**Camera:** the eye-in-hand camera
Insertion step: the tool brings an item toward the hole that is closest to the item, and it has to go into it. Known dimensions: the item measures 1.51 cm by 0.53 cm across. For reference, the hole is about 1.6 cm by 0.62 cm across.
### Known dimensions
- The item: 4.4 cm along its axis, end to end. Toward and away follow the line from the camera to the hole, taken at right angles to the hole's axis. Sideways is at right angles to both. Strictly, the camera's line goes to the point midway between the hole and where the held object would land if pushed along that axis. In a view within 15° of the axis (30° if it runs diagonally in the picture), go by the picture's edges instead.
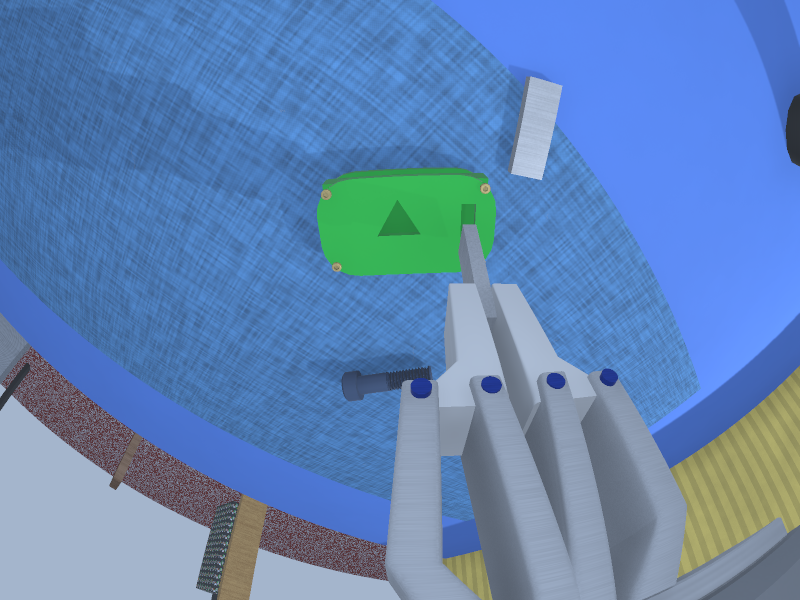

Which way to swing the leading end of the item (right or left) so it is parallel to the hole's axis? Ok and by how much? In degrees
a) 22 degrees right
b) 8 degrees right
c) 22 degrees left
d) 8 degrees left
d
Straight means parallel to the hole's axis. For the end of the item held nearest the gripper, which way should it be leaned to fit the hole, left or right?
right
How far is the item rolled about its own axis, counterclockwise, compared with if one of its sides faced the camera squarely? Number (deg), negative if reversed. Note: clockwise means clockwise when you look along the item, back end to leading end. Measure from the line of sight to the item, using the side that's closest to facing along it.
-17
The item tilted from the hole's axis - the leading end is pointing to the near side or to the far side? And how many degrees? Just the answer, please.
15 degrees to the near side
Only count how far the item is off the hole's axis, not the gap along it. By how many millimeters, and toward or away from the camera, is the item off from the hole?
2.7 mm away from the camera.
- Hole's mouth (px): (468, 221)
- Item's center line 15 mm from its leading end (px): (472, 265)
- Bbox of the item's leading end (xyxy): [458, 224, 476, 252]
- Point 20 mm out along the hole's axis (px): (477, 241)
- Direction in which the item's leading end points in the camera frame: [0.00, -0.78, 0.62]
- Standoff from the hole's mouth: 9.0 mm
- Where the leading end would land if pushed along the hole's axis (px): (463, 230)
